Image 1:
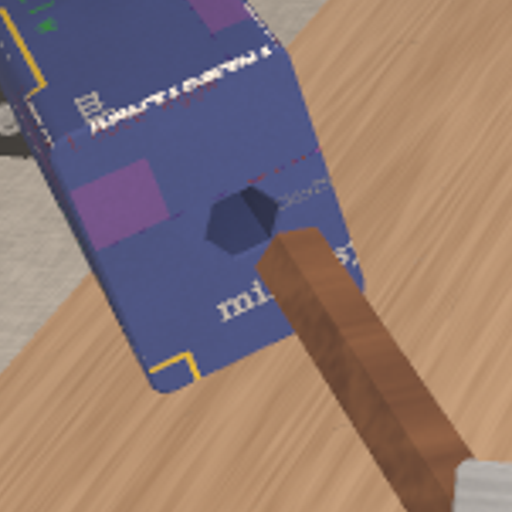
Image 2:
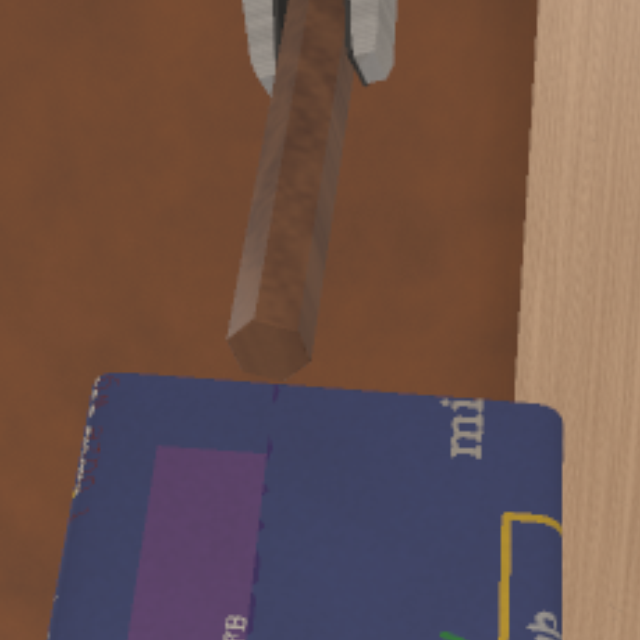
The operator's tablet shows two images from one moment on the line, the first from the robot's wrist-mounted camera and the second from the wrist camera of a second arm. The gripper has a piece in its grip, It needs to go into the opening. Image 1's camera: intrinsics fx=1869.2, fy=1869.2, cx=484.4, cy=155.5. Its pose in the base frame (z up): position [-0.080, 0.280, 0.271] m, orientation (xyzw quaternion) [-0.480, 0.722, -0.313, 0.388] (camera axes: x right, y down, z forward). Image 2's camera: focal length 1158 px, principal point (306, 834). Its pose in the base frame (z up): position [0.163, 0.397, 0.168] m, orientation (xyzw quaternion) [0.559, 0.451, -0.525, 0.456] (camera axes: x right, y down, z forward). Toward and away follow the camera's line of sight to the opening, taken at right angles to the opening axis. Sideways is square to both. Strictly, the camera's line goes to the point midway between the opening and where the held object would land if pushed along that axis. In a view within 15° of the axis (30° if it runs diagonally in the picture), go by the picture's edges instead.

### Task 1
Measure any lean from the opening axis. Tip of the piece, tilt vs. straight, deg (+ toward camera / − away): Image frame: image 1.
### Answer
2.2°
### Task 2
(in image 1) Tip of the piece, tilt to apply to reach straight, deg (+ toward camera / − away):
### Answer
-2.2°
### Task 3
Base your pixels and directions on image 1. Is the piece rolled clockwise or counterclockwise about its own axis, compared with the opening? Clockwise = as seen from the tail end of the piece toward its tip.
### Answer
clockwise
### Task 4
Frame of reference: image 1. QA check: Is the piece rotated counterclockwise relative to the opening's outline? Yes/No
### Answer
No
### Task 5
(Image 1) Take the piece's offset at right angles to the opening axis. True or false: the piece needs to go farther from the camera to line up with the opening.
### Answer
True
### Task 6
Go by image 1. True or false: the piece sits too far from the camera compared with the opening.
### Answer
False
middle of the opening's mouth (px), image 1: (243, 223)
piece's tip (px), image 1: (294, 259)
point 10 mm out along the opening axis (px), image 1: (272, 268)
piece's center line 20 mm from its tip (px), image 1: (367, 370)
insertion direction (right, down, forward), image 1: [-0.43, -0.48, 0.76]
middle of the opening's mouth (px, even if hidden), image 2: (331, 511)
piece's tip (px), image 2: (268, 352)
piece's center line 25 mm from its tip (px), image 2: (297, 176)
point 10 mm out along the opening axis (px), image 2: (338, 428)
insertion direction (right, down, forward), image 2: [-0.08, 0.93, -0.35]
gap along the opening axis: 2.00 cm
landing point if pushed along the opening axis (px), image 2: (250, 512)
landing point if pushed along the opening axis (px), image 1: (232, 168)
